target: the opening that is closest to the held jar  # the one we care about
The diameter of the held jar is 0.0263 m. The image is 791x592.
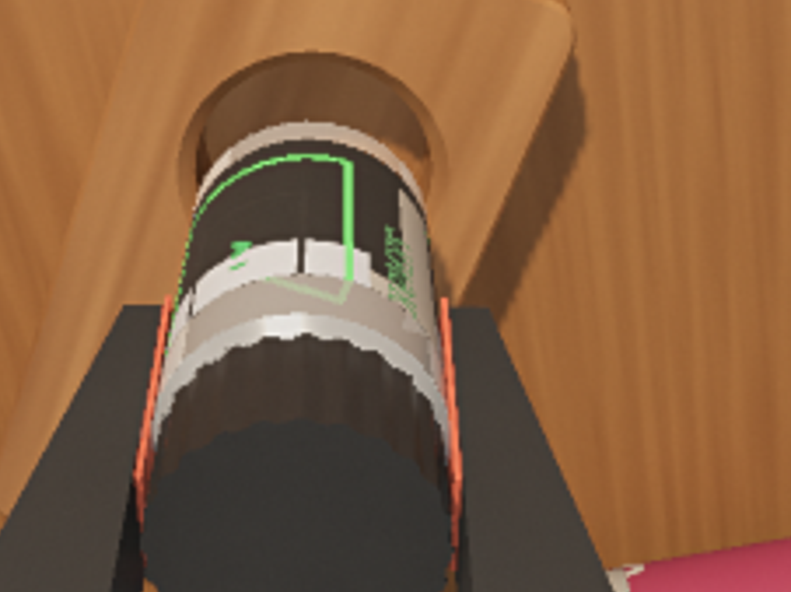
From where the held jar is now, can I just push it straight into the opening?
Yes. It's lined up and straight, so guide it straight in.
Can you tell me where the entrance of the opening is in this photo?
(313, 178)
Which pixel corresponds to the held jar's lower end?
(310, 220)
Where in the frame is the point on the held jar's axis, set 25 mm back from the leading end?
(305, 339)
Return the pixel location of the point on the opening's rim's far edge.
(307, 282)
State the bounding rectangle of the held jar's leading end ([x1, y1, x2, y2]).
[213, 131, 408, 304]
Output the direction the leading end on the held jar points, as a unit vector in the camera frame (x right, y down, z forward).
[0.00, -0.42, 0.91]
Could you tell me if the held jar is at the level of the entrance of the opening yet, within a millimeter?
no
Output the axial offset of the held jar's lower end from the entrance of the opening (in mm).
11 mm
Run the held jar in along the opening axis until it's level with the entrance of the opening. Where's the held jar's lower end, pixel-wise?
(312, 178)
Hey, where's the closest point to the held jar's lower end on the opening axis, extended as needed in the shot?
(310, 220)
